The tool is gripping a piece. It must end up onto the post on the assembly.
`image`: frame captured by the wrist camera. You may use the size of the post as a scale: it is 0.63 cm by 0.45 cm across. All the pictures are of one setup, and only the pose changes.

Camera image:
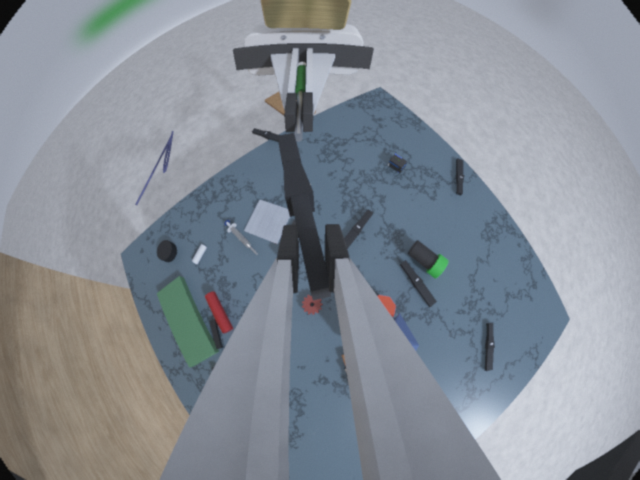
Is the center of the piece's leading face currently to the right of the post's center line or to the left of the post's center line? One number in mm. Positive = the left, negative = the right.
6.3
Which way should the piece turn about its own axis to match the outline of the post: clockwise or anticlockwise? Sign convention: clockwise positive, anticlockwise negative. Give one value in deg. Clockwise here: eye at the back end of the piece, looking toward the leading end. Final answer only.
4
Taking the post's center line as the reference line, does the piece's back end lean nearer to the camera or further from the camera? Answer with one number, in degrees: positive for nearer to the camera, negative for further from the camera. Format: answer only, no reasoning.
5
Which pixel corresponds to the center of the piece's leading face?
[286, 141]
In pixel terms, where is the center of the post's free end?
[298, 137]
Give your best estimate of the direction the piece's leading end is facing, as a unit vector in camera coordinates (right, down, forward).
[-0.23, -0.88, 0.42]

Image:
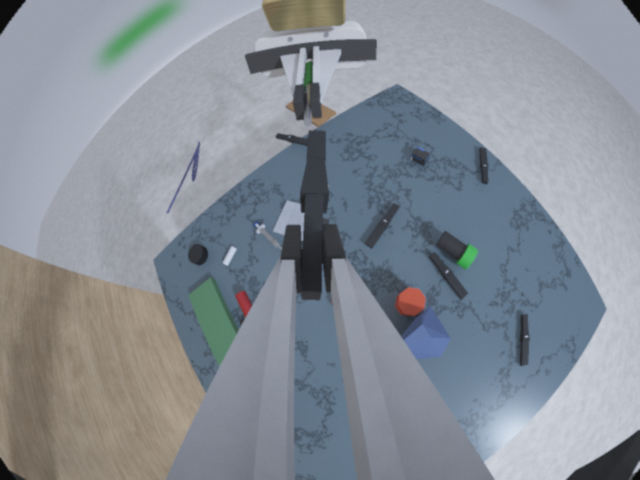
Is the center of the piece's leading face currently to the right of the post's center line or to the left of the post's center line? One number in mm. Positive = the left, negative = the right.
-5.6
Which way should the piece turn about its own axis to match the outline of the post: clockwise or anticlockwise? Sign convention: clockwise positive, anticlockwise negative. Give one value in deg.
-9
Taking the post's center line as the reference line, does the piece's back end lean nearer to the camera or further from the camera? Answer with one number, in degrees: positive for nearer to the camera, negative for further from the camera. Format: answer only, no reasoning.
1
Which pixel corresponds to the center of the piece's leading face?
[317, 137]
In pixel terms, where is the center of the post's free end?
[307, 122]
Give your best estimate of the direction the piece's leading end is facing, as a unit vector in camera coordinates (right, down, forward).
[0.01, -0.91, 0.42]

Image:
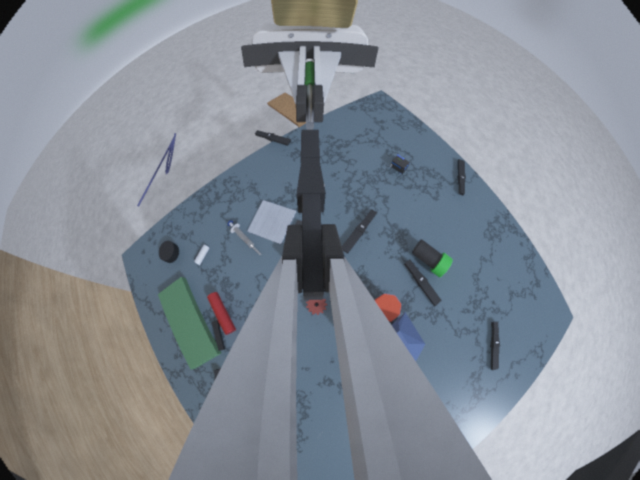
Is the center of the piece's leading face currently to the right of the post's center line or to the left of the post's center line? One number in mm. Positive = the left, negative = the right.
0.0
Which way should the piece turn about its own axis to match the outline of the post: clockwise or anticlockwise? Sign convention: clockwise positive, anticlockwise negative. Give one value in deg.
0
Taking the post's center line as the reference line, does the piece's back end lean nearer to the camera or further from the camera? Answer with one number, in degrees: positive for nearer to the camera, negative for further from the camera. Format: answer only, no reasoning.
0
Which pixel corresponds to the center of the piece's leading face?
[309, 136]
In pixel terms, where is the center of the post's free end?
[309, 125]
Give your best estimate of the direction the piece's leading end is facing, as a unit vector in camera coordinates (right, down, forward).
[-0.04, -0.92, 0.40]
